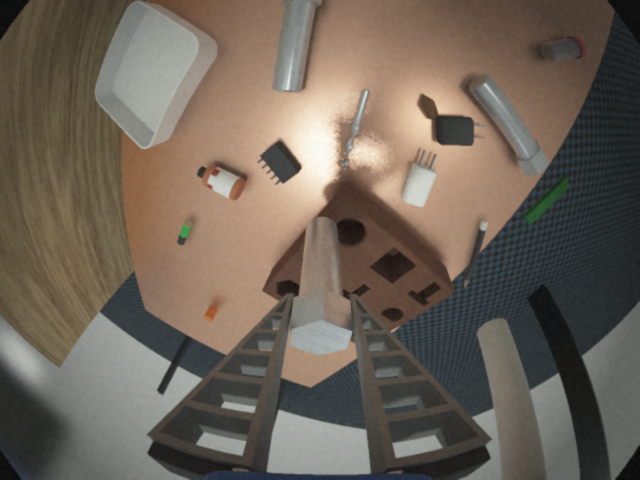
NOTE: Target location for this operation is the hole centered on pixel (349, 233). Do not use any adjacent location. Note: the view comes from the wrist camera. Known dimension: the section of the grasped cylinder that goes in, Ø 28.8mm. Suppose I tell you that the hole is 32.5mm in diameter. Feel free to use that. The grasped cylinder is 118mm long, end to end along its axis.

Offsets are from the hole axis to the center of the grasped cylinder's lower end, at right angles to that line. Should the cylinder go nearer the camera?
No

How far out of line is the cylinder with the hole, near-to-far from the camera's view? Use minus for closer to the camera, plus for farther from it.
-7.8 mm

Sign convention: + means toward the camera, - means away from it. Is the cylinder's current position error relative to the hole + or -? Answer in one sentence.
The error is +.

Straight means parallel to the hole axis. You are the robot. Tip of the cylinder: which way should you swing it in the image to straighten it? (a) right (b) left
a

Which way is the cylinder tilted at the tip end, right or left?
Left

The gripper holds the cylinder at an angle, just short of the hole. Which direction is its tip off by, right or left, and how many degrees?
Left, 9 degrees

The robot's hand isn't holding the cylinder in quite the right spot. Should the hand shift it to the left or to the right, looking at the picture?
It should shift it to the right.

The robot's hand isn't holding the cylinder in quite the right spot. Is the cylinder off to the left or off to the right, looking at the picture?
It's off to the left.

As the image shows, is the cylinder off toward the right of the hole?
No
